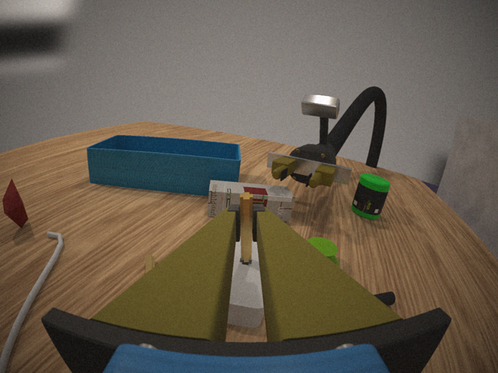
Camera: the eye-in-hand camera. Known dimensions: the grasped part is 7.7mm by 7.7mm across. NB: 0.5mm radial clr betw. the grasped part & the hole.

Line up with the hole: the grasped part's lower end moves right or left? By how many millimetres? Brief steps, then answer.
Tip at (246, 258), hole at (245, 260)
Gap along the axis ≈ 2.6 mm
Pushed straight in, it lands at (245, 260)
Its miss has a component of 0.1 px right
Scale that way ≈ 1.33 px/mm
Offset = 0.1 / 1.33 = 0.1 mm
Final answer: Left, 0.1 mm
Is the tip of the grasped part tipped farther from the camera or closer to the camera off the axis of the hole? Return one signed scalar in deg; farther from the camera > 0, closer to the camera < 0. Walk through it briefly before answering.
Tip at (246, 258)
50 mm back along its center line: (246, 203)
If it were straight, that would be at (256, 198)
The difference has a component of 5.3 px closer to the camera
At about 0.68 px/mm, that's 5.3 / 0.68 = 7.8 mm
Its rear end leans asin(7.8 / 50) = 9° that way, so its tip points farther from the camera
Final answer: 9
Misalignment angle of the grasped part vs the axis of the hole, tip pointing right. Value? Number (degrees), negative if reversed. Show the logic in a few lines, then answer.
Tip at (246, 258)
50 mm back along its center line: (246, 203)
If it were straight, that would be at (256, 198)
The difference has a component of 8.8 px left
At about 1.6 px/mm, that's 8.8 / 1.6 = 5.5 mm
Its rear end leans asin(5.5 / 50) = 6° that way, so its tip points right
Final answer: 6
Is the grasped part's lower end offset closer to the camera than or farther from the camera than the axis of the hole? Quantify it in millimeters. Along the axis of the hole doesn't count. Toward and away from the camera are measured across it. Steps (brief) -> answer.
Tip at (246, 258), hole at (245, 260)
Gap along the axis ≈ 2.6 mm
Pushed straight in, it lands at (245, 260)
Its miss has a component of 0.1 px closer to the camera
Scale that way ≈ 0.84 px/mm
Offset = 0.1 / 0.84 = 0.1 mm
Final answer: Closer, 0.1 mm
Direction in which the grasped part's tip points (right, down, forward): [0.00, 0.86, 0.51]
